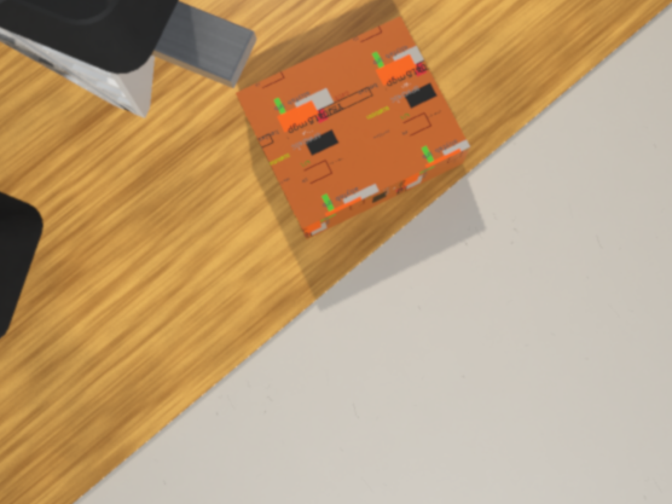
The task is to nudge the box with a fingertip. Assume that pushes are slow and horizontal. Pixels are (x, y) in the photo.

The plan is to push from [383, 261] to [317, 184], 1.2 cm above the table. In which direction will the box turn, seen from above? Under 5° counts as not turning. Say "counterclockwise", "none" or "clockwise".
clockwise
